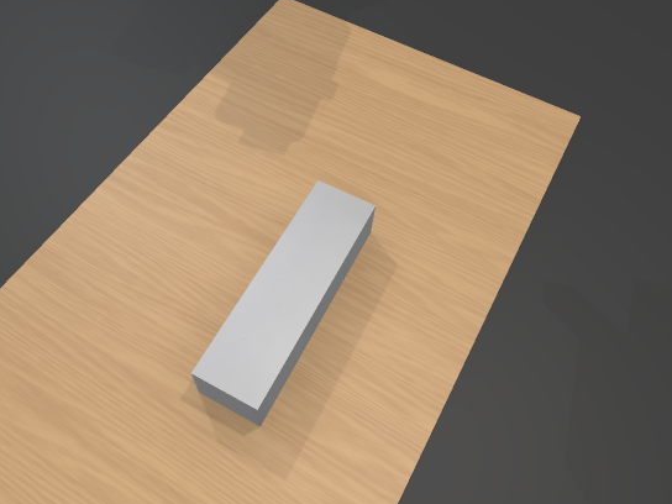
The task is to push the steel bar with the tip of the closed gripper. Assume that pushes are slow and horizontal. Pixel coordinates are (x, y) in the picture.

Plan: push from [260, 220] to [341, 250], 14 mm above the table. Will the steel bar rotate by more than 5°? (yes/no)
yes
